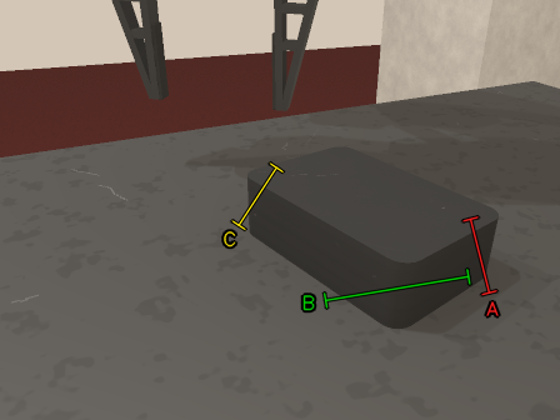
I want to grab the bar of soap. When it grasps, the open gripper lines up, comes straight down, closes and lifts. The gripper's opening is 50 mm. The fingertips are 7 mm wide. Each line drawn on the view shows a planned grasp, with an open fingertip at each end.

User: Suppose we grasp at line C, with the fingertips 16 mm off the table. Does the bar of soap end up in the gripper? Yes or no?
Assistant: No
